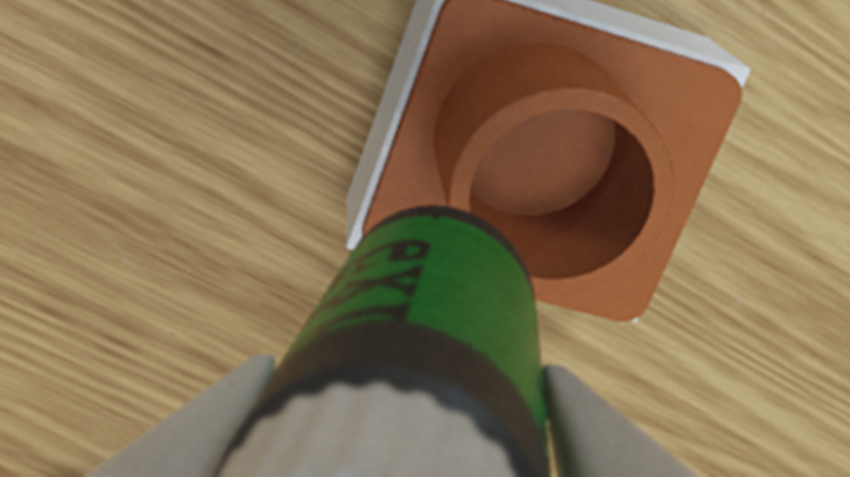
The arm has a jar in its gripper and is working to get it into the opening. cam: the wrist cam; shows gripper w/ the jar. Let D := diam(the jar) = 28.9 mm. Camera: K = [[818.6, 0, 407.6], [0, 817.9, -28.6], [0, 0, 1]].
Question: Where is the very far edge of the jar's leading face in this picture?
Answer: (462, 383)

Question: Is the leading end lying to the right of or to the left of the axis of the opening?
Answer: Left

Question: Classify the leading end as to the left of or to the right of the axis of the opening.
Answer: Left

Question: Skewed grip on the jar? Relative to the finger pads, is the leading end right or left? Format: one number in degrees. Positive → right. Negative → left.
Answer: +6

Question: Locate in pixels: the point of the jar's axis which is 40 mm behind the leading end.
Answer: (401, 446)

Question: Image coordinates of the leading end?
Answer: (437, 300)

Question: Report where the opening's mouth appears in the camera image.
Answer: (562, 196)

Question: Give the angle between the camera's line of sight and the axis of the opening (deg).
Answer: 33 deg

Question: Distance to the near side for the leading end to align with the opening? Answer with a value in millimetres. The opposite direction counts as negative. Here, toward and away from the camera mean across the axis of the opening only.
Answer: -17.0

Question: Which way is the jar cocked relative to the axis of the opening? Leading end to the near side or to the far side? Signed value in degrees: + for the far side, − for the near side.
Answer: +19

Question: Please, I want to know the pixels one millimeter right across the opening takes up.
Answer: 5.0

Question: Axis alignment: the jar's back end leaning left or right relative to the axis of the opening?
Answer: Left

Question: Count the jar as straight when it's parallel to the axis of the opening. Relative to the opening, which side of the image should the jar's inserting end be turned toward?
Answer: Left

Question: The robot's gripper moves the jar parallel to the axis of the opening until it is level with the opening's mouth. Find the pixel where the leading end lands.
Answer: (413, 167)
